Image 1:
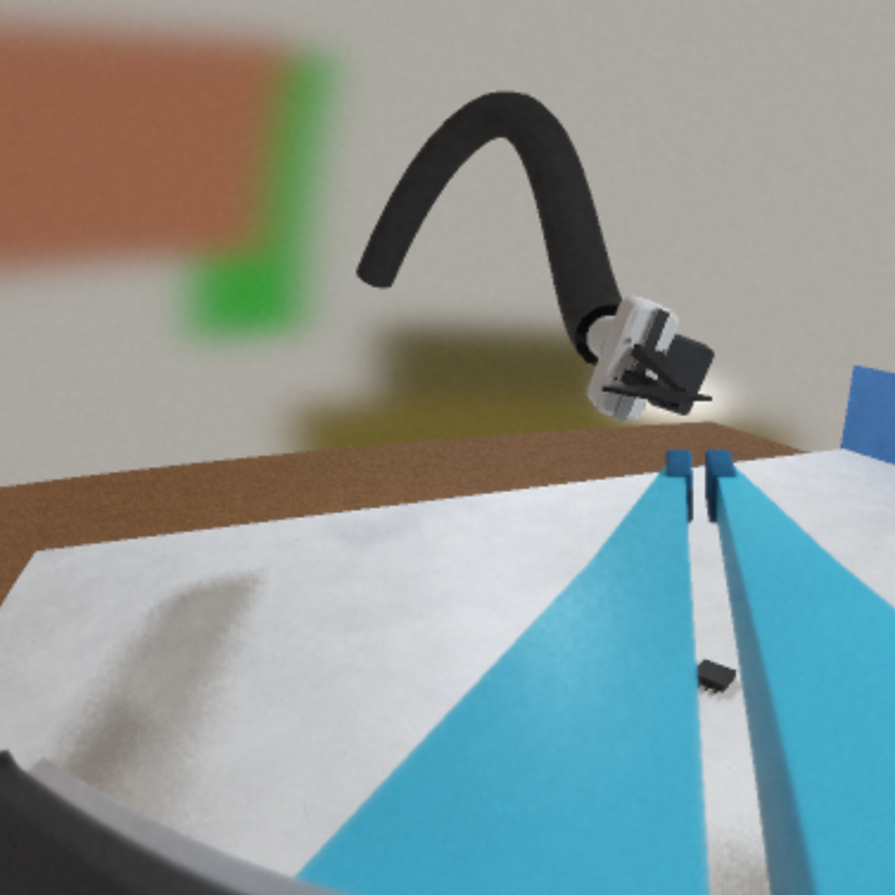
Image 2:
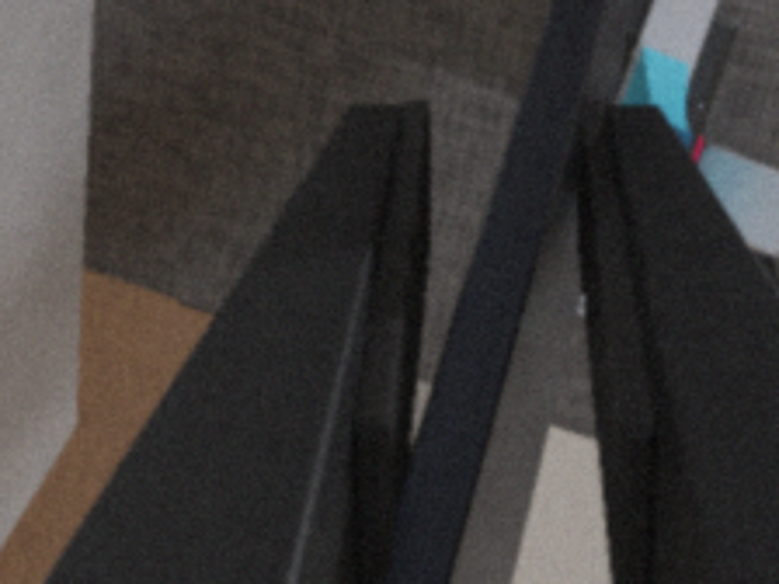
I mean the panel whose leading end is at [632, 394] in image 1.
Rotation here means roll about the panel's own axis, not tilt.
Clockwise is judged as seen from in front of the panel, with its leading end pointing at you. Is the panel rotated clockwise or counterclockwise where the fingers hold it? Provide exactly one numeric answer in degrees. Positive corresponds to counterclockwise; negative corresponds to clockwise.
16

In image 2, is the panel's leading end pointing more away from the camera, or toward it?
Away
